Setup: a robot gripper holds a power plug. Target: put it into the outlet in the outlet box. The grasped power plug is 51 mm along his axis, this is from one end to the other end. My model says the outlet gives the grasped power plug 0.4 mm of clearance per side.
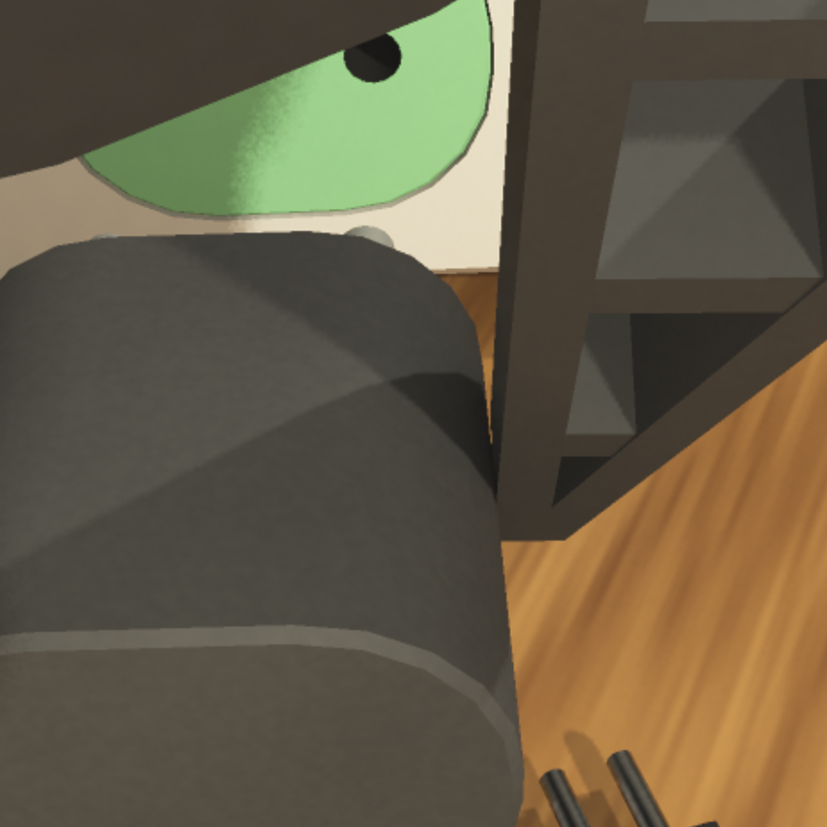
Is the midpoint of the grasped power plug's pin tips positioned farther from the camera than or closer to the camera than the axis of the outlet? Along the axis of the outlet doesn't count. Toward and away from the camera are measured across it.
farther
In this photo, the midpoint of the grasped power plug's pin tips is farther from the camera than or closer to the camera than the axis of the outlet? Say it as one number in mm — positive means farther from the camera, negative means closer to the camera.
1.3
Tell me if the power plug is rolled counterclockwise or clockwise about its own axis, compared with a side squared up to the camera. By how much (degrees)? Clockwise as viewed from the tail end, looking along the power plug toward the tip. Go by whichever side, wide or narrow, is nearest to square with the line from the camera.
counterclockwise, 9°
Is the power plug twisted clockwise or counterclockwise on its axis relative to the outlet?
clockwise
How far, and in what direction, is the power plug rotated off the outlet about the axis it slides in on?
2 degrees clockwise
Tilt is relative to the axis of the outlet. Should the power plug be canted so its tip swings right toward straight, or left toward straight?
Right
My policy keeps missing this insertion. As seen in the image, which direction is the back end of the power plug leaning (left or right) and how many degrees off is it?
Right, 2 degrees
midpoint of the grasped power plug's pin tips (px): x=238, y=250
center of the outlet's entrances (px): x=264, y=61
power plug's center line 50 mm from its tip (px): x=185, y=793
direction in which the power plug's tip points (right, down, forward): [-0.01, -0.62, 0.78]
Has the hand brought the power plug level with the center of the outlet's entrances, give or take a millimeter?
no
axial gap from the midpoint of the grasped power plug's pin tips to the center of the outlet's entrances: 27.9 mm
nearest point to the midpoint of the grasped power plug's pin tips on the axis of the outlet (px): x=236, y=235
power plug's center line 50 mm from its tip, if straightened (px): x=154, y=791
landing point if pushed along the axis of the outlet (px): x=265, y=75
